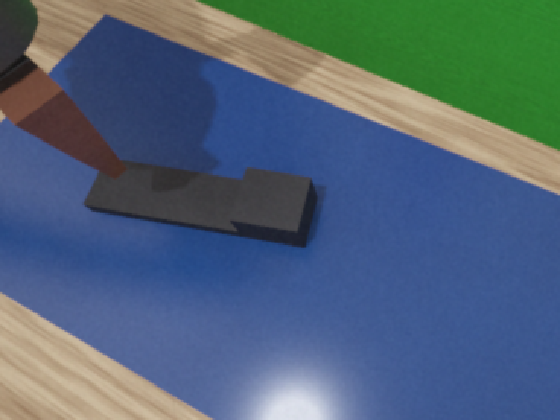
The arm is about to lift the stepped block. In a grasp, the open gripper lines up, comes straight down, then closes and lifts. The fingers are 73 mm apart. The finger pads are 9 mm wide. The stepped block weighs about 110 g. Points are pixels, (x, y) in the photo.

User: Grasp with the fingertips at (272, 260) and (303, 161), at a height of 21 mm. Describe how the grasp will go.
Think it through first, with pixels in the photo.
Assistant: Way in: clear.
The fingers overlap it by 15 mm from their tips.
Width at the pads: 38 mm
Once gripped, the pads press on it head-on.
Weight: about 110 g
Center of mass: (225, 202), 47 mm horizontally from the middle of where it's gripped
The pads can hold that.
Answer: It's held firmly, and lifts cleanly.
